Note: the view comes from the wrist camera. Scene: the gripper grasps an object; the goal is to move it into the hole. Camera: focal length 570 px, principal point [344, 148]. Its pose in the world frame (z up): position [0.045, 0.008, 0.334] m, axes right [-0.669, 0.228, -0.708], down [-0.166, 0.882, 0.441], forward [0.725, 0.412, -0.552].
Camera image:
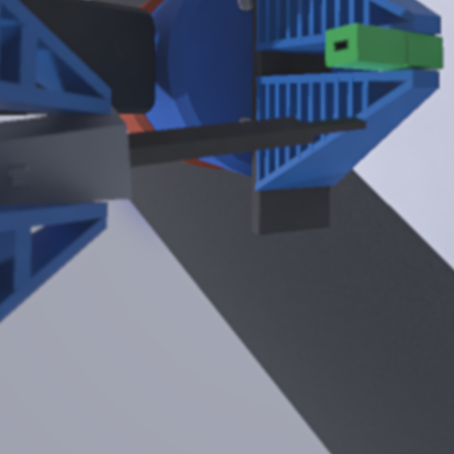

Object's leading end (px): [361, 122]
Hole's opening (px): [340, 45]
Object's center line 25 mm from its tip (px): [218, 139]
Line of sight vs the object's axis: 57.3°
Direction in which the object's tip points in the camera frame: [0.85, -0.12, 0.51]
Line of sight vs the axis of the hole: 50.4°
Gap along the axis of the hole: 1.8 mm
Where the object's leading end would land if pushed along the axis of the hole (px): [368, 122]
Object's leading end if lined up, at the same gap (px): [333, 44]

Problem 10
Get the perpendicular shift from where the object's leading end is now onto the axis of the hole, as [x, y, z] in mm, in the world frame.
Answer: [9.2, -11.4, -5.6]

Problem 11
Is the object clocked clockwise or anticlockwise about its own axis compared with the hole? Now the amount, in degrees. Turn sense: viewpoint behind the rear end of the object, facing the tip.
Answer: Unclear from this view: probably between 38.0° clockwise and 8.0° clockwise. I'd look again from closer, or from another side.

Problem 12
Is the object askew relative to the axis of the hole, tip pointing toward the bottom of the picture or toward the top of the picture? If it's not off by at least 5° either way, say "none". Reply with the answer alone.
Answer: Up

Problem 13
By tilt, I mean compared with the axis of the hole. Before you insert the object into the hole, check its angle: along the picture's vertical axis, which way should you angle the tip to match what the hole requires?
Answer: Down

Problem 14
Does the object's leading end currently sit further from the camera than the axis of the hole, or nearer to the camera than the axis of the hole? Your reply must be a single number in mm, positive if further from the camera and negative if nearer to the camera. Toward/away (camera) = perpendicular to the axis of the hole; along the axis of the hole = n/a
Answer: -8.7

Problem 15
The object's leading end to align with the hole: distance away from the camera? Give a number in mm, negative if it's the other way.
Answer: 8.7

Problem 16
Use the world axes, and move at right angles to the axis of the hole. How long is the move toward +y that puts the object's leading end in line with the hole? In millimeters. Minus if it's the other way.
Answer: -11.4

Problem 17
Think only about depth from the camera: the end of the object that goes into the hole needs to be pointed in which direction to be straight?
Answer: Away from the camera

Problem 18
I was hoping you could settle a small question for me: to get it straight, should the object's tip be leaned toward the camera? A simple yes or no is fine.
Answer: No

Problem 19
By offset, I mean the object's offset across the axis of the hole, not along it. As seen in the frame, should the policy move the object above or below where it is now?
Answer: Above

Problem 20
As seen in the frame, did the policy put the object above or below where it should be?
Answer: Below

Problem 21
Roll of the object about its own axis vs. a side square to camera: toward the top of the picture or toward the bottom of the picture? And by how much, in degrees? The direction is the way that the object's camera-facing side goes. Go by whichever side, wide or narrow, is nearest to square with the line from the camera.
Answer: Hard to tell from this view: somewhere between 13.0° down and 43.0° down. I'd look again from closer, or from another side.

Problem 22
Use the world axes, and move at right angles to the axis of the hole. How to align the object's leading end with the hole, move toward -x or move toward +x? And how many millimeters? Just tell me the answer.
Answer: +x, 9.2 mm

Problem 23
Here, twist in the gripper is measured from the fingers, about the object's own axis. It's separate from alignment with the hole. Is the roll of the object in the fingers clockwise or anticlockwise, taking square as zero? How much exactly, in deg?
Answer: Unclear from this view: probably between 29.0° clockwise and 1.0° anticlockwise. I'd look again from closer, or from another side.

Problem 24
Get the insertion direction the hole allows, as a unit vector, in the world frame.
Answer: [-0.04, 0.42, -0.91]
